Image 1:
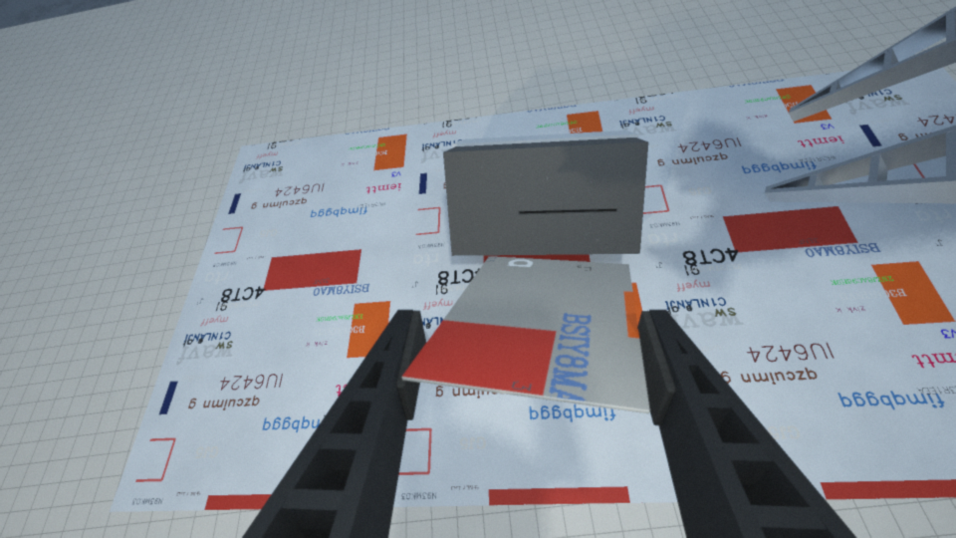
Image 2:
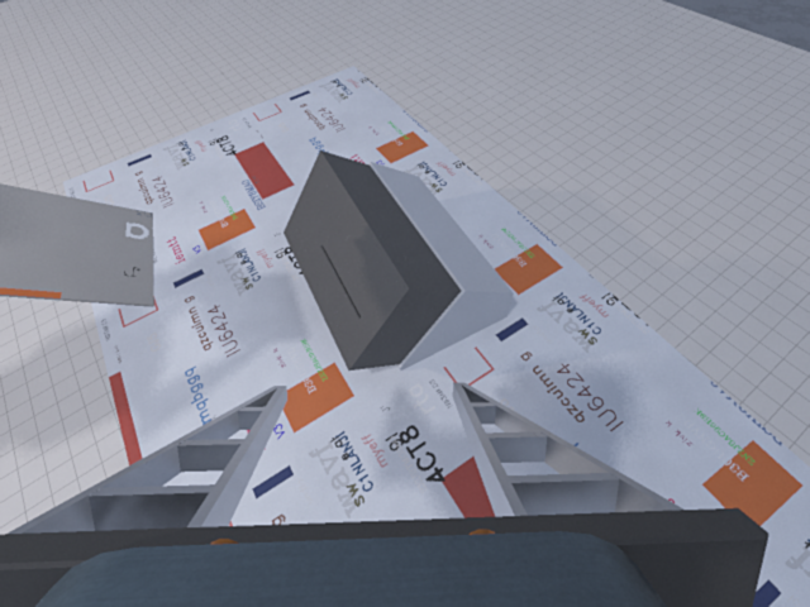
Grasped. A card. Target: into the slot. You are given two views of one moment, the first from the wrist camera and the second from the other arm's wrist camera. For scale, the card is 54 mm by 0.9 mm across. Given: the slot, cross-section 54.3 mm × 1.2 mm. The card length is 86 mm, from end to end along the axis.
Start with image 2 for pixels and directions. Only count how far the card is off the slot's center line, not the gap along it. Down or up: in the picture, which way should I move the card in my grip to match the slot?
down
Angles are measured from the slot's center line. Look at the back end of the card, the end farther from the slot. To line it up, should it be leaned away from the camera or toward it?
Toward it
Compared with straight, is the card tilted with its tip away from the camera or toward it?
It's tilted with its tip toward the camera.
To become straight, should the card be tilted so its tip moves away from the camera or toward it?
It should be tilted so its tip moves away from the camera.
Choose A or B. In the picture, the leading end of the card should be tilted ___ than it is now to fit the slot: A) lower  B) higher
B
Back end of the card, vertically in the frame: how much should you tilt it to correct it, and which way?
4°, down
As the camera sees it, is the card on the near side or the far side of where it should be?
the far side
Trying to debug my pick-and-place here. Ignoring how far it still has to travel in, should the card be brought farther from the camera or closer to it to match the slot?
Closer
